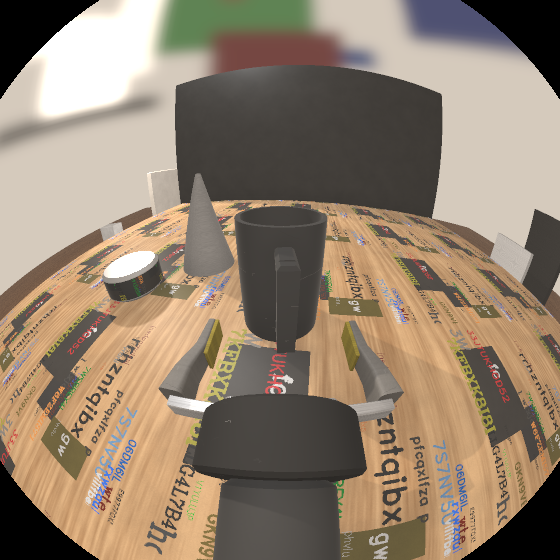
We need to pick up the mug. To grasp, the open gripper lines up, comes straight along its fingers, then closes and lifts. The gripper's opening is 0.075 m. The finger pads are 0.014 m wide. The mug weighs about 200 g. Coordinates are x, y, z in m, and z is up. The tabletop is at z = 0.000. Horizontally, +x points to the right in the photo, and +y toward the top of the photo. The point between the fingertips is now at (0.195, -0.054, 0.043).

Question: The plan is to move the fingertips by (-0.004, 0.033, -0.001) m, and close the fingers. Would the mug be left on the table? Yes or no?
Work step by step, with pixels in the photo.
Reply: Open fingertips: (225, 297) and (326, 298)
Their height above the table: 0.042 m
Way in: clear.
The fingers overlap it by 0.032 m from their tips.
Width at the pads: 0.011 m
Once gripped, the pads press on it head-on.
Weight: about 200 g
Center of mass: (281, 281)
The pads can hold that.
Answer: No
